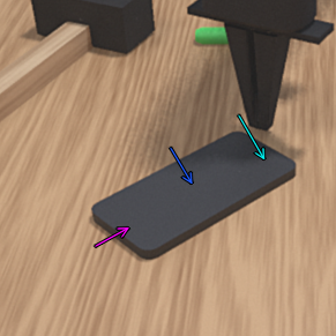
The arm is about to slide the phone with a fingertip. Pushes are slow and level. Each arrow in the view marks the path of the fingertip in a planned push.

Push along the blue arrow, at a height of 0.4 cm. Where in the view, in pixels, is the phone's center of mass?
(196, 190)

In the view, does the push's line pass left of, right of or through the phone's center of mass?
Through it

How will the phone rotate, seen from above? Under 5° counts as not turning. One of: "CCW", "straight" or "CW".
straight
